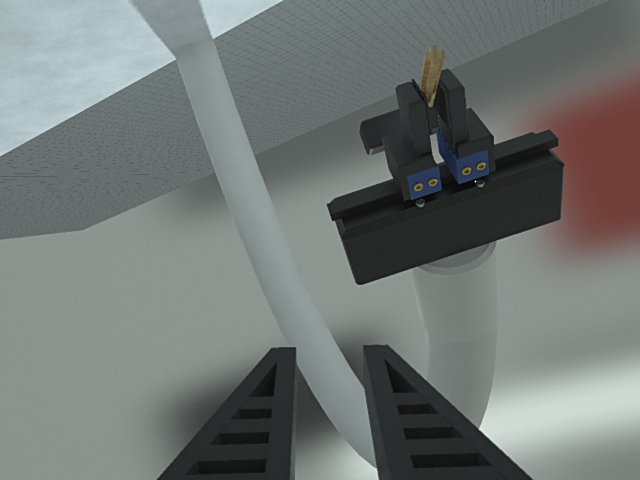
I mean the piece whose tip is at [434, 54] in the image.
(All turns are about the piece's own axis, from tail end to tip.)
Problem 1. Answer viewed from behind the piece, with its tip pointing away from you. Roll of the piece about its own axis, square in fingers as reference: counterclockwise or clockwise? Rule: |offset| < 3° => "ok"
Counterclockwise
